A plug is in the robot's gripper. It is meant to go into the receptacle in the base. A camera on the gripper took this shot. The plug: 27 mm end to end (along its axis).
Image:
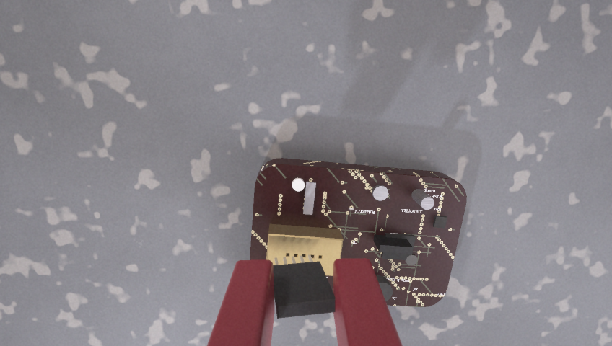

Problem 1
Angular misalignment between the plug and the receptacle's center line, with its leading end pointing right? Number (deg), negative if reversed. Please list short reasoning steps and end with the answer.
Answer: Leading end at (292, 257)
20 mm back along its center line: (302, 293)
If it were straight, that would be at (293, 296)
The difference has a component of 9.1 px right
At about 4.05 px/mm, that's 9.1 / 4.05 = 2.2 mm
Its back end leans asin(2.2 / 20) = 6° that way, so its leading end points left
=> -6
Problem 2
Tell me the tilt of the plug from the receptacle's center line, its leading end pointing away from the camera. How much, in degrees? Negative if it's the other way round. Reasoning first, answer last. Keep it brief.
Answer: If it were straight, the plug would be seen about 28° from end-on
It's seen about 27° from end-on
Its back end leans 28 - 27 = 1° towards the camera, so its leading end points away from the camera
=> +1
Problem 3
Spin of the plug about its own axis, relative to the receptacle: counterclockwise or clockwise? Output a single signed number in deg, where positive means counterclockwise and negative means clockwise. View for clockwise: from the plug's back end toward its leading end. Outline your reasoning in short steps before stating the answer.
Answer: Across its leading end, its midline runs from (274, 258) to (310, 255)
Matched to the receptacle, that would run from (274, 257) to (310, 257)
So it's rolled about 6° counterclockwise
=> +6
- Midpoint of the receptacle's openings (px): (304, 256)
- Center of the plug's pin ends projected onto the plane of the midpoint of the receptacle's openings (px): (292, 253)
